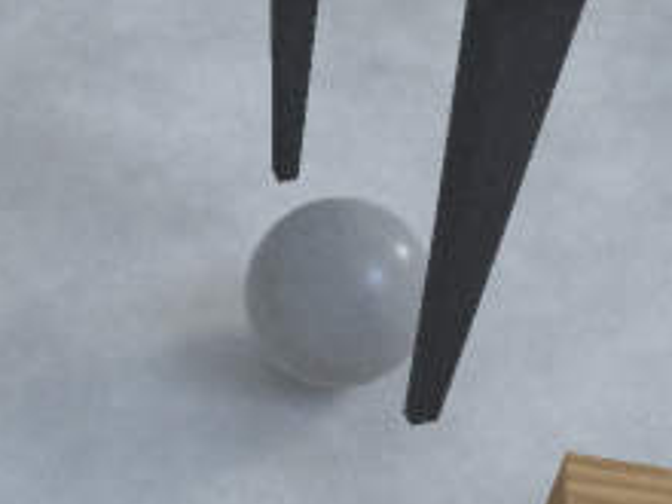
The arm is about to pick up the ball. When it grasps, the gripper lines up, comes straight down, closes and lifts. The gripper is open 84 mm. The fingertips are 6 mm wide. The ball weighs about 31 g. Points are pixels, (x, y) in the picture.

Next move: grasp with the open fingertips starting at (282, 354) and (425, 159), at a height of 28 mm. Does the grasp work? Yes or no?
Yes
